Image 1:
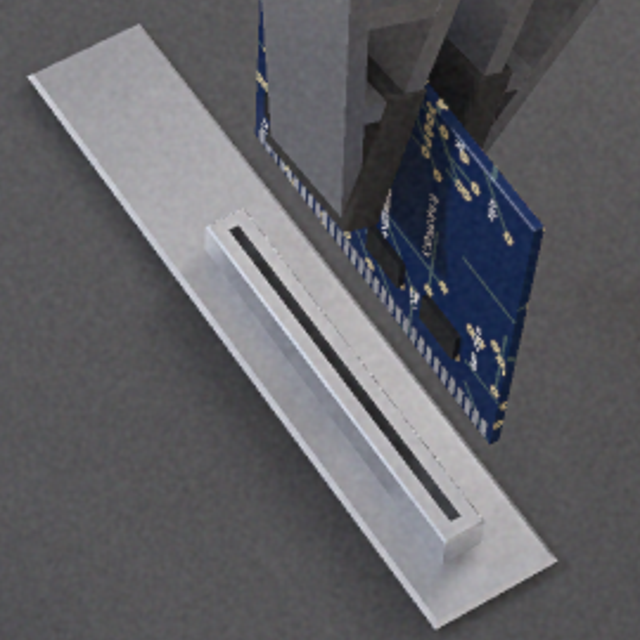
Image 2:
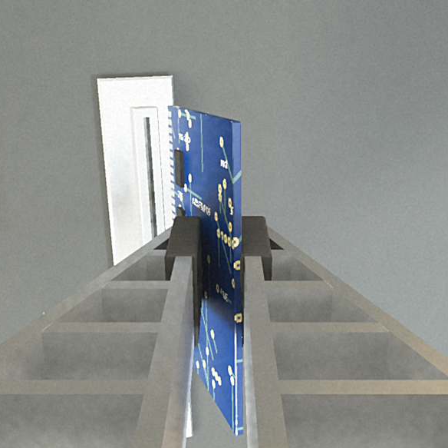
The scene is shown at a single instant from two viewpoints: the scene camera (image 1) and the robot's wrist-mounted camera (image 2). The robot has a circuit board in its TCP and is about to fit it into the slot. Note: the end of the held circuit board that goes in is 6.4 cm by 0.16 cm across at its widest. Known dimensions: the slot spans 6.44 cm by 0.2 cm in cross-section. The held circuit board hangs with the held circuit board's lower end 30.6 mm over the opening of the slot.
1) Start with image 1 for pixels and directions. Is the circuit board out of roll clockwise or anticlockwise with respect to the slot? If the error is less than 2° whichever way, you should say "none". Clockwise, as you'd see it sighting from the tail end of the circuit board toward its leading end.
none
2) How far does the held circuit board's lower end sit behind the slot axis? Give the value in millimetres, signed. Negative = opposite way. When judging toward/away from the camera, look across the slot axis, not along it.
-4.0
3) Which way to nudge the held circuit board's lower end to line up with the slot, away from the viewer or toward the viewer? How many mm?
Away, 4.0 mm
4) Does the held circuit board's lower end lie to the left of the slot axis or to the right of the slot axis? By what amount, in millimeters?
Right, 3.4 mm
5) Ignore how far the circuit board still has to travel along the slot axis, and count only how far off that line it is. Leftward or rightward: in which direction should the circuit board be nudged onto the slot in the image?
Leftward
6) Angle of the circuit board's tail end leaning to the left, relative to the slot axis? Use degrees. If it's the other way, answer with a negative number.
0
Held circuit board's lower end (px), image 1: (372, 282)
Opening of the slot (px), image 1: (340, 367)
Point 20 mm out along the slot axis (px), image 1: (347, 297)
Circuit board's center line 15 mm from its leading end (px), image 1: (378, 222)
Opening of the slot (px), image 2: (153, 222)
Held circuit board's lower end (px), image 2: (175, 228)
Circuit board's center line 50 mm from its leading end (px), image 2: (235, 287)
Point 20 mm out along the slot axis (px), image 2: (168, 238)
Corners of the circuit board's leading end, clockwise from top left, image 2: (167, 109), (173, 109), (182, 335), (176, 336)
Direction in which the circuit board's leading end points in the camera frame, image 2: [-0.31, -0.28, 0.91]
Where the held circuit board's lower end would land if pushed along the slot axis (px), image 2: (151, 206)
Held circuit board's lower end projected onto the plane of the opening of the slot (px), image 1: (359, 391)
